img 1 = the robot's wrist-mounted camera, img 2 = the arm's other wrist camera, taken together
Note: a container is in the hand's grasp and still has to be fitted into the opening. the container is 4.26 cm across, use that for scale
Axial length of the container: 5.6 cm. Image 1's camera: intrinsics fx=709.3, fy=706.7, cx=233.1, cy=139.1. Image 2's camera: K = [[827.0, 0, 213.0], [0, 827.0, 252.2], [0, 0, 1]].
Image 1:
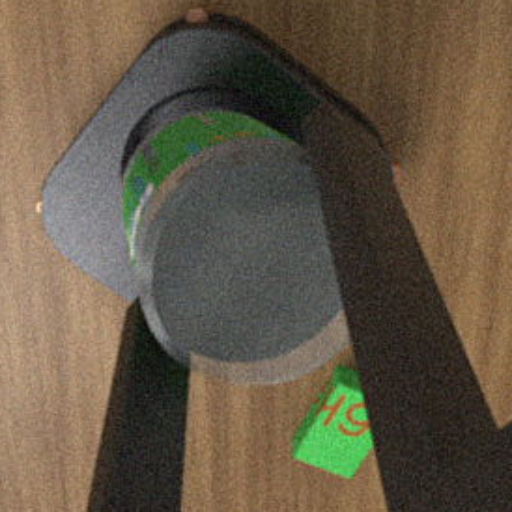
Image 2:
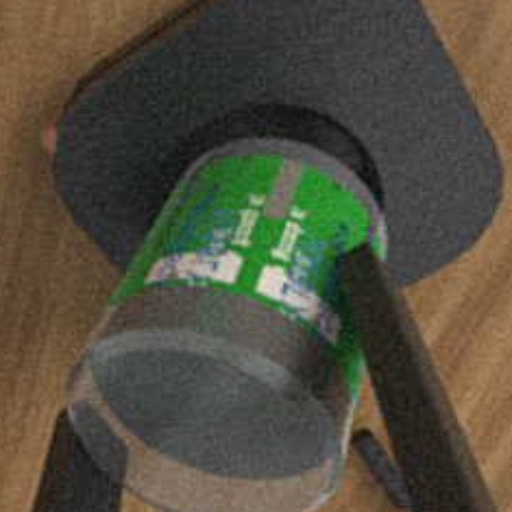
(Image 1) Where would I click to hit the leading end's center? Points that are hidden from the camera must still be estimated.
(208, 194)
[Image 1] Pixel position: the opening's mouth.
(216, 177)
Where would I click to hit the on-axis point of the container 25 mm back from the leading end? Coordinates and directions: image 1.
(230, 223)
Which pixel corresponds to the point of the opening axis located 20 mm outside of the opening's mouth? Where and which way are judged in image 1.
(207, 215)
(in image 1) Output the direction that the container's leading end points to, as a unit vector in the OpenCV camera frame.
[-0.21, -0.16, 0.96]
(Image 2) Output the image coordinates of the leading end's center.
(278, 228)
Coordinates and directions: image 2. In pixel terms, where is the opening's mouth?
(266, 215)
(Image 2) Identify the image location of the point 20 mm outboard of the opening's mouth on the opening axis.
(278, 267)
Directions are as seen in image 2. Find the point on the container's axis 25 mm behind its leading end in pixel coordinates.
(247, 310)
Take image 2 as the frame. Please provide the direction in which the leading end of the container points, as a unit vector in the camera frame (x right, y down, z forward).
[0.28, -0.60, 0.75]
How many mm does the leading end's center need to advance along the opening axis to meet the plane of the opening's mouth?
7.0 mm
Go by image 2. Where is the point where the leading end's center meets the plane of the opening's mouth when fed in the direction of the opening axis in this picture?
(273, 211)
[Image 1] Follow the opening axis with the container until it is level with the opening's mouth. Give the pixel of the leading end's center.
(211, 182)
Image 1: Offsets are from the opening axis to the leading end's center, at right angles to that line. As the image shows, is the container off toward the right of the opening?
No
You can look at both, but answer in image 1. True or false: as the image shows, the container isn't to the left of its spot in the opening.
False
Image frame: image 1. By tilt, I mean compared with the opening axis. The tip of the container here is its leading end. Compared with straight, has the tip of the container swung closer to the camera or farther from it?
farther
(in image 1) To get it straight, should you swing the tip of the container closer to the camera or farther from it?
closer
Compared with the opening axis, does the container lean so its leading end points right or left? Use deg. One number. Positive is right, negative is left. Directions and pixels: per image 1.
-13
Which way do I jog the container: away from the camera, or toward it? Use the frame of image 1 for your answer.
toward
